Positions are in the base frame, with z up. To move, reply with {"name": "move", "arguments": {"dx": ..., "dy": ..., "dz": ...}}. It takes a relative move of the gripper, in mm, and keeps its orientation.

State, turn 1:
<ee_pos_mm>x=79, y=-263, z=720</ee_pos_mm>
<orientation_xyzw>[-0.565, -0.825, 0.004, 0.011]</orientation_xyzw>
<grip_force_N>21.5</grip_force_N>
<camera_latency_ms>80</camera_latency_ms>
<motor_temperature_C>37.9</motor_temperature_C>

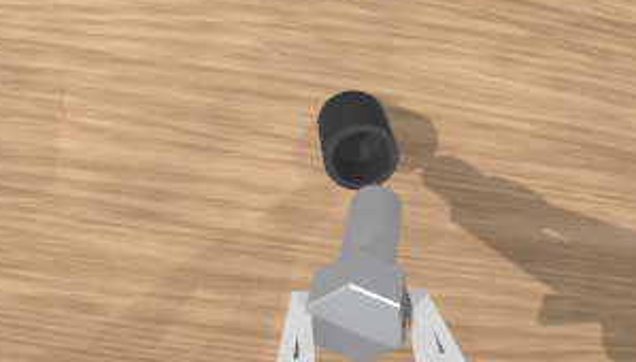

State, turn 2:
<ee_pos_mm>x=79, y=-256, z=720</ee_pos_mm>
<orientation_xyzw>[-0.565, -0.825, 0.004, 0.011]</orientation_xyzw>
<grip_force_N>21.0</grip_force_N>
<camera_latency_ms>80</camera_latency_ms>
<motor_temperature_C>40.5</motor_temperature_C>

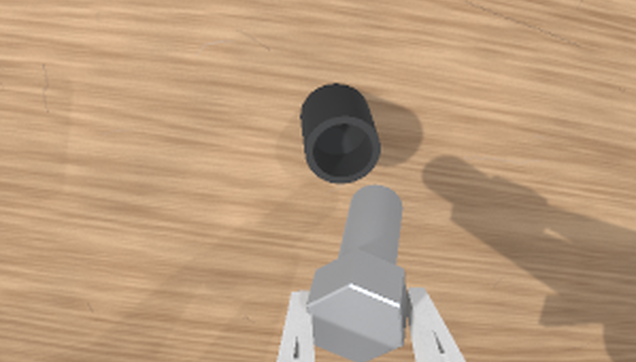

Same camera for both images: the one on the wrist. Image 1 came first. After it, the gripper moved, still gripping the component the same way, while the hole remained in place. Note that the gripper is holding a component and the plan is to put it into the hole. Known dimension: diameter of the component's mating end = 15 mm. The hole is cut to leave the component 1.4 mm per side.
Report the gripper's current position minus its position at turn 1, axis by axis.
x=0, y=7, z=0
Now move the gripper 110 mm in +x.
{"name": "move", "arguments": {"dx": 110, "dy": 0, "dz": 0}}
